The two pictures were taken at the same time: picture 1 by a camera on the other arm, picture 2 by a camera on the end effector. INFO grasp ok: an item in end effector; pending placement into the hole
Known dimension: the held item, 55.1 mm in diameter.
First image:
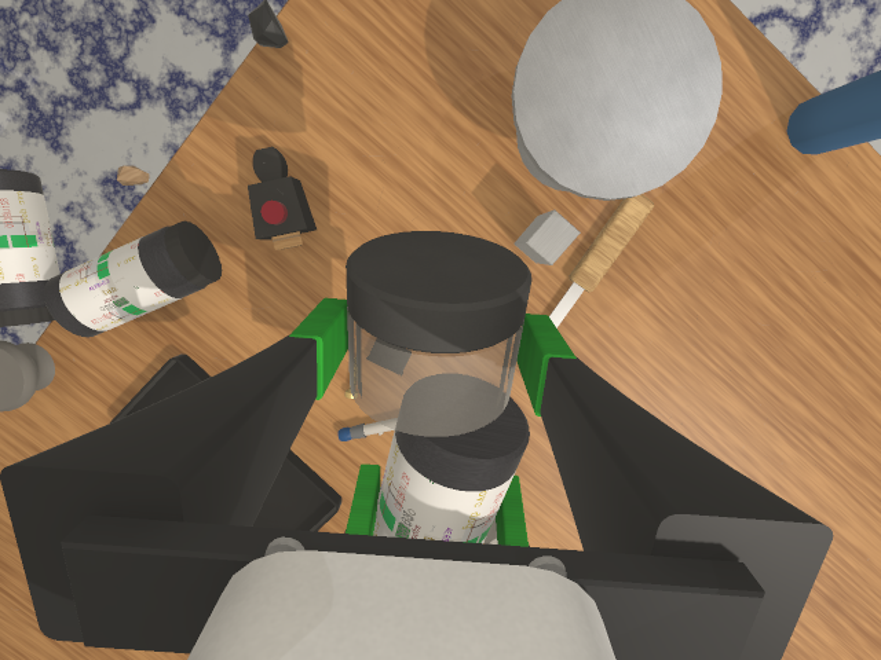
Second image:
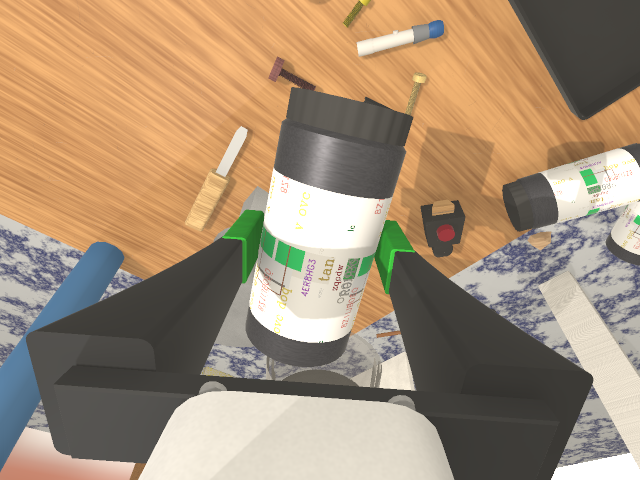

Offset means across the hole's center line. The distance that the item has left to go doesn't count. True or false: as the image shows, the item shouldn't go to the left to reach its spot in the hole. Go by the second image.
True

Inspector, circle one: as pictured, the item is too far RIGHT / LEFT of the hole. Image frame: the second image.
Left

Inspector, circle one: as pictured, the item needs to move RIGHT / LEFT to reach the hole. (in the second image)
Right

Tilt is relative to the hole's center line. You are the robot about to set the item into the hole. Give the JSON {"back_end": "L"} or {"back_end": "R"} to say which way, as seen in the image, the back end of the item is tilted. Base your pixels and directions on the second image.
{"back_end": "R"}

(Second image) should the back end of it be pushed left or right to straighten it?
left

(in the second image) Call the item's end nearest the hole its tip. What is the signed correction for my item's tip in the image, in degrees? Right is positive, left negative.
9°
